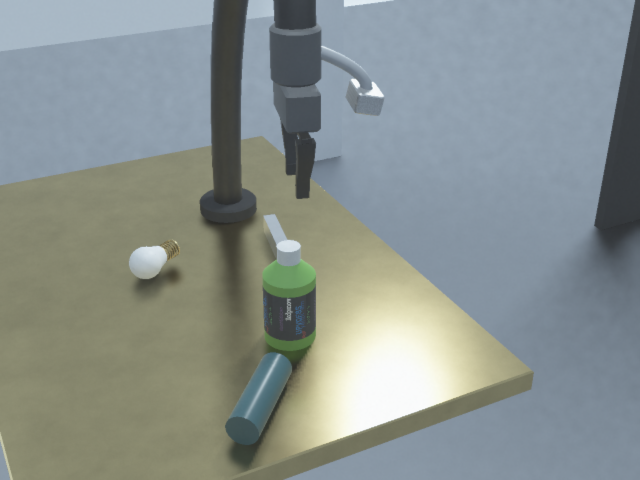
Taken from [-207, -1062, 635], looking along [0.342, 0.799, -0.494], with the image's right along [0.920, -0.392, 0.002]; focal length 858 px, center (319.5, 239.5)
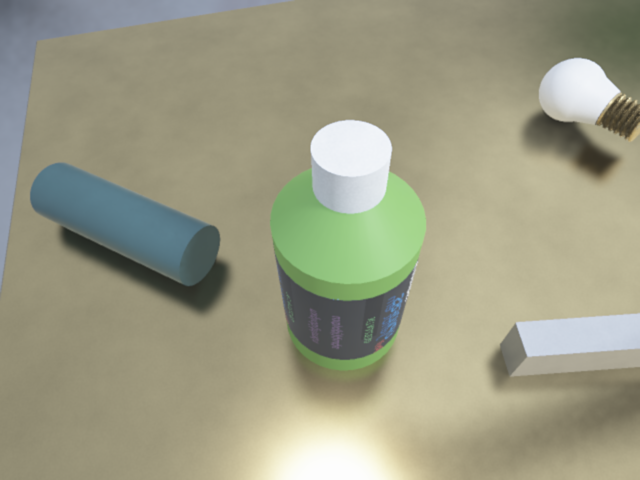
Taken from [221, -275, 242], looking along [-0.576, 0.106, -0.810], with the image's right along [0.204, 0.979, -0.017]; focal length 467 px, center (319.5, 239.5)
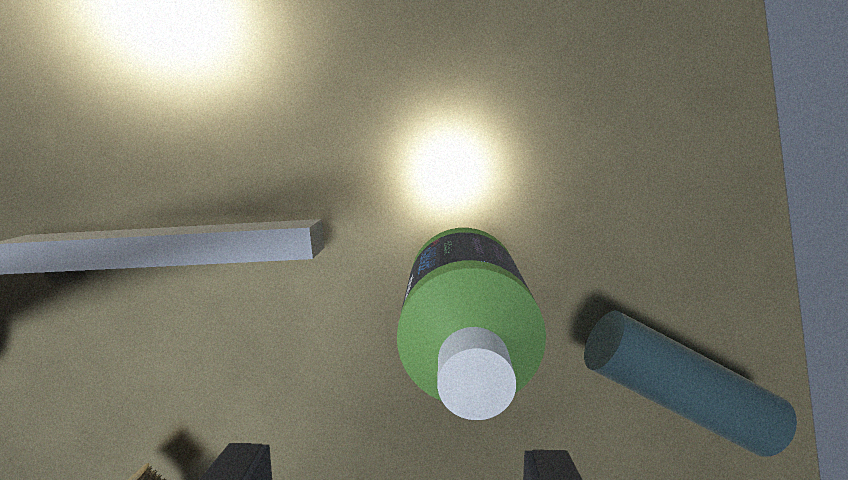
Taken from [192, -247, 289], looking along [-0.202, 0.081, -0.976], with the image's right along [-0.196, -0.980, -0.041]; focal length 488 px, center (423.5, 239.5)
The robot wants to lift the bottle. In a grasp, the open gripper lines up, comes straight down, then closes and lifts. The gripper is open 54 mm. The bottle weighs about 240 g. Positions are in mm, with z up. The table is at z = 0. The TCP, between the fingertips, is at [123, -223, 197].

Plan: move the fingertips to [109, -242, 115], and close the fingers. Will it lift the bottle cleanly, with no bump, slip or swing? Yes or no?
Yes

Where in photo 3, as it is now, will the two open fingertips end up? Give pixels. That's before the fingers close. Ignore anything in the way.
[403, 353] and [545, 356]
